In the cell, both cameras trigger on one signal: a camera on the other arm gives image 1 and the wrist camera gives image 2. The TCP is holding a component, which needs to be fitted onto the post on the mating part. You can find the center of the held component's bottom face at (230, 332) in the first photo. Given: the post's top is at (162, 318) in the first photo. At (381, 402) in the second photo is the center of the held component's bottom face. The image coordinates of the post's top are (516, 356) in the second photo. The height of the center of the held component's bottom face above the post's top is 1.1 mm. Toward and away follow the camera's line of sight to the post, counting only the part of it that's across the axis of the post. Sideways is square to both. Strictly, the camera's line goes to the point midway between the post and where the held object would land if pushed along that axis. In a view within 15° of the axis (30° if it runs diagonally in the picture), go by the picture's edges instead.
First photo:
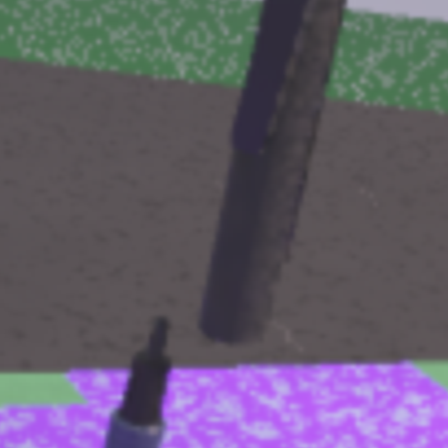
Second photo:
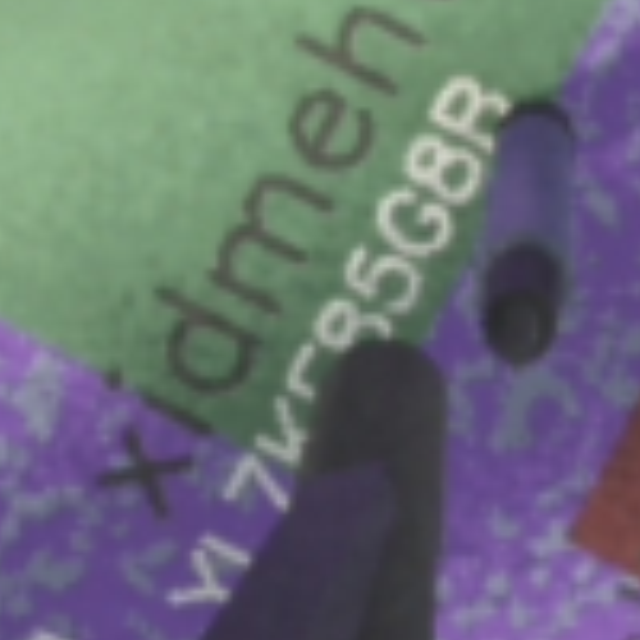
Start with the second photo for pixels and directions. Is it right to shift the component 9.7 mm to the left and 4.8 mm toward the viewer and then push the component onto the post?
No. That move goes the wrong way. Swing the component's rear end 3 deg to the left, pivoting on its leading end. Shift the component 9.7 mm to the right and 4.8 mm toward the viewer. Then slide it straight on.
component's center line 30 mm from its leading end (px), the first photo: (270, 145)
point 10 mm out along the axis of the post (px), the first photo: (176, 261)
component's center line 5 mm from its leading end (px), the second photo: (377, 427)
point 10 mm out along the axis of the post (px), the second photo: (512, 405)
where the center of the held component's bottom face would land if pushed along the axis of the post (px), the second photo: (382, 396)
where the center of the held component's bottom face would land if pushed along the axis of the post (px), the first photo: (229, 339)

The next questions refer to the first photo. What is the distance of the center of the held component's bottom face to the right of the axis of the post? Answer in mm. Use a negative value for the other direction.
+10.6
